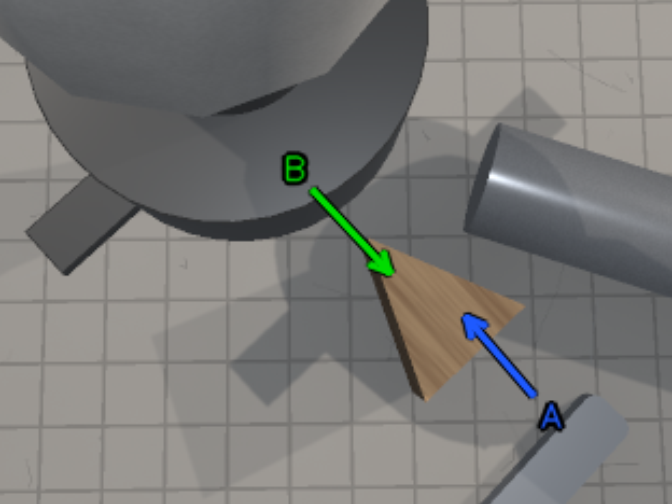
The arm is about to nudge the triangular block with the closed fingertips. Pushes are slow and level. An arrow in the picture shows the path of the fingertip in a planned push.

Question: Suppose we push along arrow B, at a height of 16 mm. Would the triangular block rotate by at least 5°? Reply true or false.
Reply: false
